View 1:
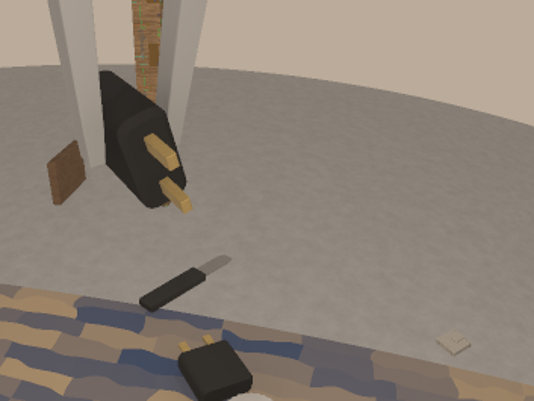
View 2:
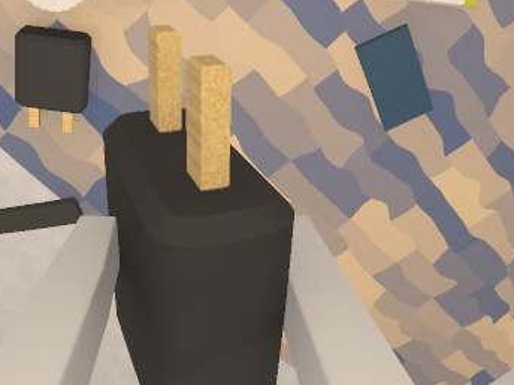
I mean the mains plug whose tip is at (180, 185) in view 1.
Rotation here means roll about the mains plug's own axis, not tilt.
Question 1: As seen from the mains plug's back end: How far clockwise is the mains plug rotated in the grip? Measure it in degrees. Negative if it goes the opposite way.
18
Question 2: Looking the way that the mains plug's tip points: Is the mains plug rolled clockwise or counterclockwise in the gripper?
Clockwise
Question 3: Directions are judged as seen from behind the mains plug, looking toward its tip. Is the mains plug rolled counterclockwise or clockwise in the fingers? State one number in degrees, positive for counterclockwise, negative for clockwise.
-18
